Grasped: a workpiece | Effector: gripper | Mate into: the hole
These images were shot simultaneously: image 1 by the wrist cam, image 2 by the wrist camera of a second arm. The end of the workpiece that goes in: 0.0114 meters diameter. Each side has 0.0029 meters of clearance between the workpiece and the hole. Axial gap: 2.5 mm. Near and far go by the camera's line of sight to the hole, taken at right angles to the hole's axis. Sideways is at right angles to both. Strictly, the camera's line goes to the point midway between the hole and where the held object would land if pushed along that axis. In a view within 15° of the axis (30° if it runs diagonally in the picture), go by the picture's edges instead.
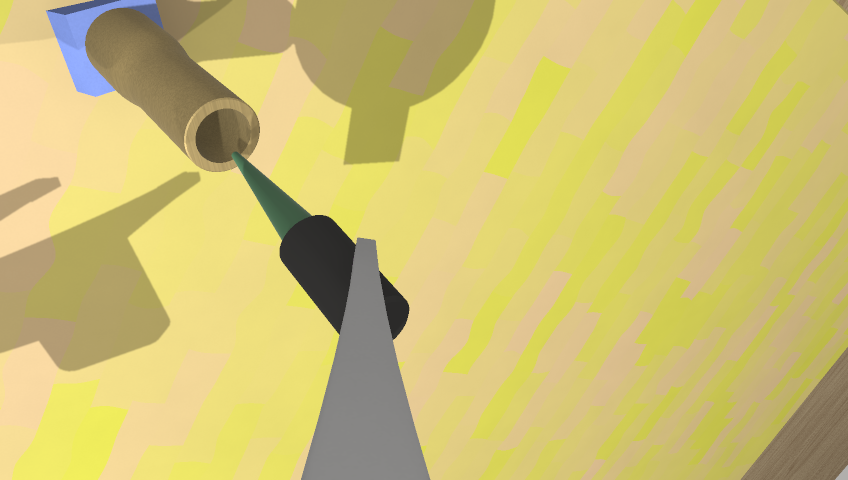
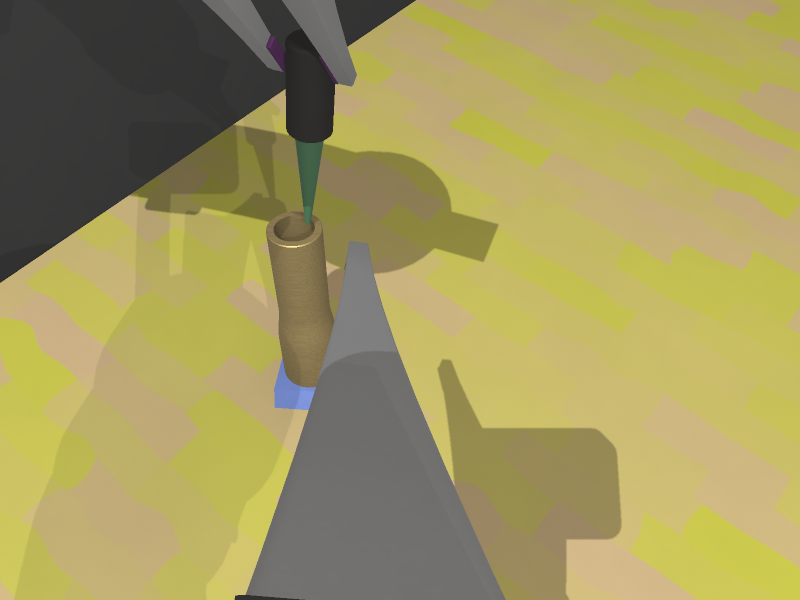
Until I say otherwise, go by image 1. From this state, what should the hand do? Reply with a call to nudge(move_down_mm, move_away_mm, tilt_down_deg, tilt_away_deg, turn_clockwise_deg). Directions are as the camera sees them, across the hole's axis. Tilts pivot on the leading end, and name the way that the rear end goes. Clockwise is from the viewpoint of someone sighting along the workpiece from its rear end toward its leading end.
nudge(-1.8, -5.6, -4, -5, 0)
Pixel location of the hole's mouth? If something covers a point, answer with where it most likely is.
[223, 136]
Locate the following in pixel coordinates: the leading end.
[235, 154]
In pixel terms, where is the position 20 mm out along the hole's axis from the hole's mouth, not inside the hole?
[253, 163]
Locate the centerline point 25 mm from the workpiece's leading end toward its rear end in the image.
[273, 199]
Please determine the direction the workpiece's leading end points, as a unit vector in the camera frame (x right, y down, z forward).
[-0.57, -0.56, 0.60]
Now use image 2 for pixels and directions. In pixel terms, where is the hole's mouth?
[294, 228]
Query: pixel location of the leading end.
[307, 222]
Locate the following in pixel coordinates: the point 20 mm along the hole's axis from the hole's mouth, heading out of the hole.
[289, 189]
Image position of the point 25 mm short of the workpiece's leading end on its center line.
[308, 174]
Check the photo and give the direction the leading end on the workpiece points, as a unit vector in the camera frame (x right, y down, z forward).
[-0.11, 0.67, 0.73]
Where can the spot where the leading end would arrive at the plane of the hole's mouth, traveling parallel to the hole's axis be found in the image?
[308, 227]
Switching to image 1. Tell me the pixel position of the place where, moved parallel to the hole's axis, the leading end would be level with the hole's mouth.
[231, 151]
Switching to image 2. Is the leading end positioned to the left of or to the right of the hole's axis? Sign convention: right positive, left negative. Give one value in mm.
+6
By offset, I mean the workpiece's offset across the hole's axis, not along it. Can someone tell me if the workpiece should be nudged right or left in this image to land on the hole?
It should be nudged left.
